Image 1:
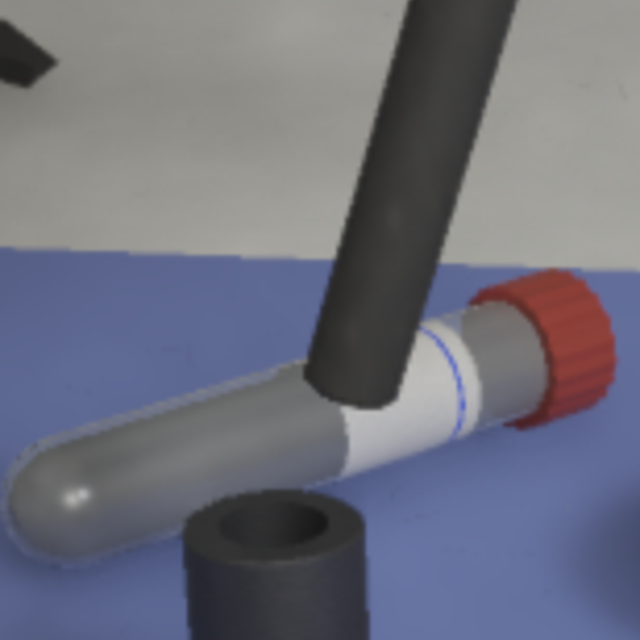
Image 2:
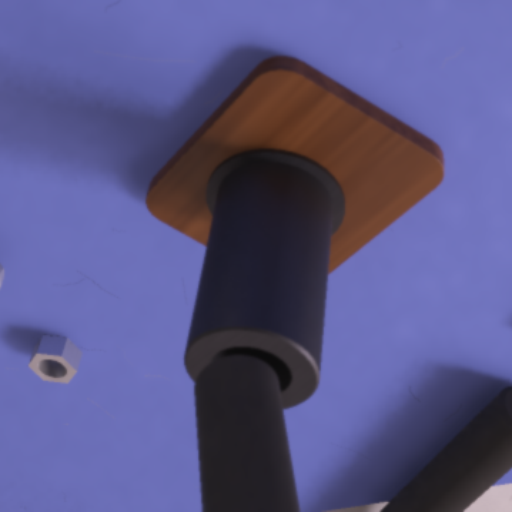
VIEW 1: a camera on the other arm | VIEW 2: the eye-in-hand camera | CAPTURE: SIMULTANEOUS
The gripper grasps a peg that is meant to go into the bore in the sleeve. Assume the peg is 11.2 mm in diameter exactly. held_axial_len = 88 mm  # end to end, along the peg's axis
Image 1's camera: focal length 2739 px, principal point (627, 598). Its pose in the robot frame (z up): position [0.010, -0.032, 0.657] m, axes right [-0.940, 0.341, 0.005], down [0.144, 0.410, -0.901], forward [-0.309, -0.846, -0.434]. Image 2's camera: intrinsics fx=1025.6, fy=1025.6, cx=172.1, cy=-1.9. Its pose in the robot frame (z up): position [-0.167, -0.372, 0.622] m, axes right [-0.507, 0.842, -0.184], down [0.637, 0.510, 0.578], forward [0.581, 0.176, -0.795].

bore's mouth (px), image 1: (273, 524)
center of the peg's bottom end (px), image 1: (348, 392)
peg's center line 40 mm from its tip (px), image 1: (446, 56)
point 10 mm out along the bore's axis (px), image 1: (269, 441)
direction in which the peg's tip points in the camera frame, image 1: [-0.30, 0.87, 0.38]
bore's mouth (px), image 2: (250, 372)
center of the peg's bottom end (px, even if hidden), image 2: (235, 382)
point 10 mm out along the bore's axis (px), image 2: (241, 433)
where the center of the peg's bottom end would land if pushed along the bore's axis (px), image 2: (246, 313)
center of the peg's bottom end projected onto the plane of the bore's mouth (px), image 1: (351, 483)
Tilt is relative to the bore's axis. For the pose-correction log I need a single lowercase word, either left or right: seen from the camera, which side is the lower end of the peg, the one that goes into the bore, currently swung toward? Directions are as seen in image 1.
left
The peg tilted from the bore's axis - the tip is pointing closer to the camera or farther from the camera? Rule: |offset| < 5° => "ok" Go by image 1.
ok
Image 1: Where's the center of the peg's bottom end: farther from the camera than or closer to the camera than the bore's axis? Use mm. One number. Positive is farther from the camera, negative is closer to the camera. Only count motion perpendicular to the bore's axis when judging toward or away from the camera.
+10.4
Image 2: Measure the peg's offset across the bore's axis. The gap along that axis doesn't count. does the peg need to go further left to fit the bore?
no
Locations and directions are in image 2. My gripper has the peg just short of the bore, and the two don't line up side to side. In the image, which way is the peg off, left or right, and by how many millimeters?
Left, 1.8 mm
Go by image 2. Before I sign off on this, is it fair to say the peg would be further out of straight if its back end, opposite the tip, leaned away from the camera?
No
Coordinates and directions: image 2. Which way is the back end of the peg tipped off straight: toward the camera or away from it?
The back end is tipped toward the camera.
